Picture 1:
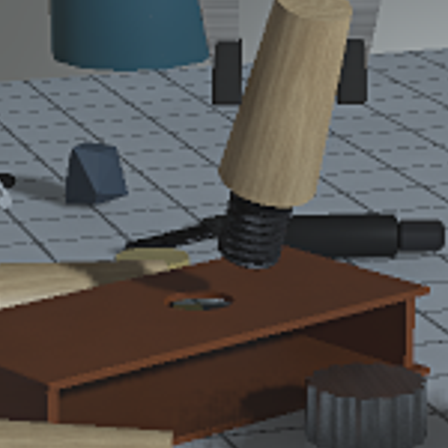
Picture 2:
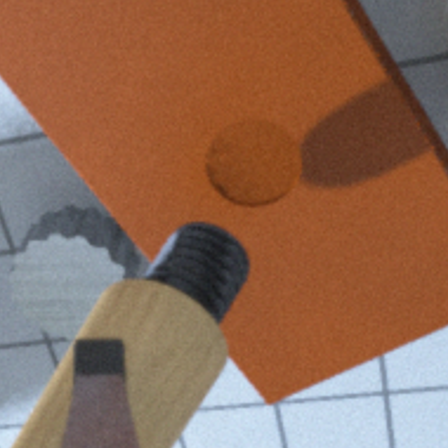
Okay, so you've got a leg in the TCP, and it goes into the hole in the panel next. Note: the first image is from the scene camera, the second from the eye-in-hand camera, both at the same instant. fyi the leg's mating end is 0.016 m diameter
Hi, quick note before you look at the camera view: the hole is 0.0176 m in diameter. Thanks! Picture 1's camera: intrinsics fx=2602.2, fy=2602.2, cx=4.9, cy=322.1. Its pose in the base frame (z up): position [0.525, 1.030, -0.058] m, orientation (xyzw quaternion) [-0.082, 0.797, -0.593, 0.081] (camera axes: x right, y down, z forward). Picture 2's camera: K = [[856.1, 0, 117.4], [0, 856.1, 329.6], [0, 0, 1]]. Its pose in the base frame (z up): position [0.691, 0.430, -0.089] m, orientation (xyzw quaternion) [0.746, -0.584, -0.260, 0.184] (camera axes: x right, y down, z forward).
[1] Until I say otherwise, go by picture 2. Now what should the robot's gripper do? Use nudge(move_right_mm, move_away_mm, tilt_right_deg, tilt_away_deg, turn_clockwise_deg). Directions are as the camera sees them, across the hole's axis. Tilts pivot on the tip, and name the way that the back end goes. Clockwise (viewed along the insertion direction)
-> nudge(5.2, -12.1, 17, -14, 0)
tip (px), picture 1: x=247, y=252
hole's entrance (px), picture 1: x=198, y=300
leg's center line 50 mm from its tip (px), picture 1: x=294, y=75
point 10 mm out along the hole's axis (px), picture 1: x=198, y=261
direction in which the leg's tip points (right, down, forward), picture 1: [-0.17, 0.81, 0.56]
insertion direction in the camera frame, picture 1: [0.03, 0.96, 0.28]
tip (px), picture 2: x=211, y=254
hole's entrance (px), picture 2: x=253, y=164
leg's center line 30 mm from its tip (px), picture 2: x=137, y=371
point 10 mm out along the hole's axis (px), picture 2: x=250, y=188
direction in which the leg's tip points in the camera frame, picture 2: [0.45, -0.68, 0.58]
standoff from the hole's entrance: 14 mm
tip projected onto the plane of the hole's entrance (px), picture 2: x=217, y=218
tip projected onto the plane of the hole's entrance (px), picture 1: x=248, y=306
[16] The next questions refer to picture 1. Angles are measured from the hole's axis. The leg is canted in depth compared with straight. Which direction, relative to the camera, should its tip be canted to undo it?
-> Toward the camera
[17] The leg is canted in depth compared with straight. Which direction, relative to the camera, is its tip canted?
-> Away from the camera
